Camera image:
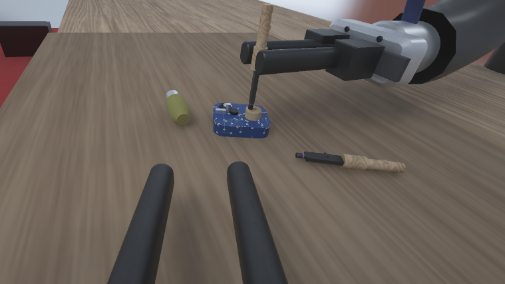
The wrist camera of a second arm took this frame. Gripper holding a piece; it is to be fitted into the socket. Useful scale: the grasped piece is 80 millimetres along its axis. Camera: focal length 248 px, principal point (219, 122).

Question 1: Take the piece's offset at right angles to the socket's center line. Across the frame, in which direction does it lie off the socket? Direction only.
left
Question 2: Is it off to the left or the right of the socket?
left
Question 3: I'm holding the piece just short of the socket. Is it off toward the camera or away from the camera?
It's off toward the camera.
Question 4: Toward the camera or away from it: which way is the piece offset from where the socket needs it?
Toward
